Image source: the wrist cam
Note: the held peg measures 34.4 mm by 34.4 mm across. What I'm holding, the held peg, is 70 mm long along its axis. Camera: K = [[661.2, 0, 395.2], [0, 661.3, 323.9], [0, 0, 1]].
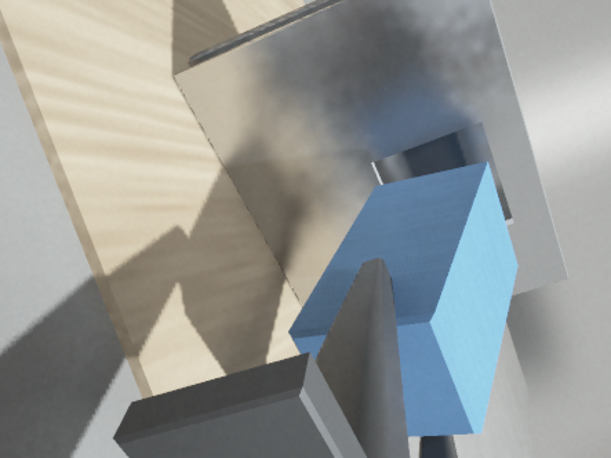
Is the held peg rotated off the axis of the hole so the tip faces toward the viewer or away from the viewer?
toward
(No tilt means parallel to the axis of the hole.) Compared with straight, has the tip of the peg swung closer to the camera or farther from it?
closer
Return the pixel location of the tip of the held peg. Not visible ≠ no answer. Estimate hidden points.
(448, 224)
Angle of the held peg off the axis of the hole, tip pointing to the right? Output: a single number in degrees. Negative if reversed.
15
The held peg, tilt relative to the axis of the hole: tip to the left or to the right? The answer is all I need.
right
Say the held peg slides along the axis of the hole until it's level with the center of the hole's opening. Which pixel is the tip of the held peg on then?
(445, 204)
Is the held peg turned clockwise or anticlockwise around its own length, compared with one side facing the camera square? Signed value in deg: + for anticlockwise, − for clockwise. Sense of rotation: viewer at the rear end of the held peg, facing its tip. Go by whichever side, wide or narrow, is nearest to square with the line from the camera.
36
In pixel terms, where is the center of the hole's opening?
(444, 193)
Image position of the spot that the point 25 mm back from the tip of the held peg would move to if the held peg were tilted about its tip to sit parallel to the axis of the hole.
(452, 266)
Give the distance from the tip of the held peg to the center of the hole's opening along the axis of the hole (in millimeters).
14
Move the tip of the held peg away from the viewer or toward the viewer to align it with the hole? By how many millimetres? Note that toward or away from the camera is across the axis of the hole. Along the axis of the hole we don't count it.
3 mm toward
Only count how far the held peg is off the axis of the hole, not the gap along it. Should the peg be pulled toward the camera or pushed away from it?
pulled
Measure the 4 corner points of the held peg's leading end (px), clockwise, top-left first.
(381, 187), (485, 164), (513, 260), (416, 275)
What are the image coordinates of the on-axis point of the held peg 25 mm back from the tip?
(429, 271)
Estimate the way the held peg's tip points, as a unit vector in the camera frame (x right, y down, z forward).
[0.26, -0.62, 0.74]
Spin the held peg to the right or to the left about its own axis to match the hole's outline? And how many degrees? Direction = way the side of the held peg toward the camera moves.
2° left
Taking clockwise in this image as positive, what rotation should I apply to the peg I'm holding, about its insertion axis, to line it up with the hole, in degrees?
-2°
